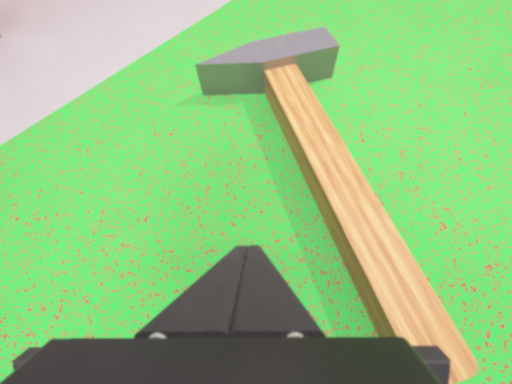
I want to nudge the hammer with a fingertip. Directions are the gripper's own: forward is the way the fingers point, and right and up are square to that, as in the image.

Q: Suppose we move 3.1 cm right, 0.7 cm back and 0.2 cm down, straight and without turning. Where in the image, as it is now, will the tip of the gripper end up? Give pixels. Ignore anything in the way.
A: [300, 255]

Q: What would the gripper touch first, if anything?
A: Nothing

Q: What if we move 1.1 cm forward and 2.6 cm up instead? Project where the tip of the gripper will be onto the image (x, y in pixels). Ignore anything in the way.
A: [247, 203]

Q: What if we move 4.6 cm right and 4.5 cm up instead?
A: [325, 172]

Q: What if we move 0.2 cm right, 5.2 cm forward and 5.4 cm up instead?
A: [252, 158]
